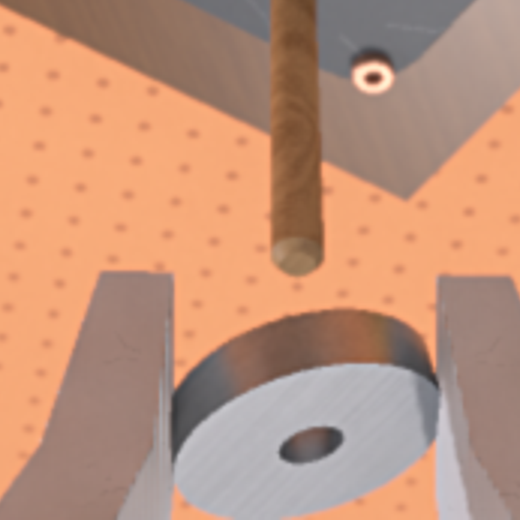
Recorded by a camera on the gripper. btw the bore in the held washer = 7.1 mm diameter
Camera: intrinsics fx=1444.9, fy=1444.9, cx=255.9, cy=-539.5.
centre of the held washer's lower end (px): (299, 388)
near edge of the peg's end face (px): (297, 252)
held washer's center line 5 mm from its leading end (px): (309, 437)
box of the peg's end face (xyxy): [279, 252, 315, 277]
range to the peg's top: 19.4 cm
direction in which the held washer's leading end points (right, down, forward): [-0.20, -0.49, 0.85]
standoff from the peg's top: 14.4 mm
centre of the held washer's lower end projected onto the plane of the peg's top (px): (297, 265)
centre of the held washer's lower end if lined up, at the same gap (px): (299, 387)
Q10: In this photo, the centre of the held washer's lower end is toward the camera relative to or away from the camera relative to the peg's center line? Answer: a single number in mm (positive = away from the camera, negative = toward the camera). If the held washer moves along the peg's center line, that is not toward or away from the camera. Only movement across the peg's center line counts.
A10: 0.0
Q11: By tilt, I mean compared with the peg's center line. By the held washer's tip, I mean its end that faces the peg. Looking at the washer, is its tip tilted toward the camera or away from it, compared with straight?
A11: toward
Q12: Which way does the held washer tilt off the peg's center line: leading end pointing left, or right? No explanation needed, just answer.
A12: left
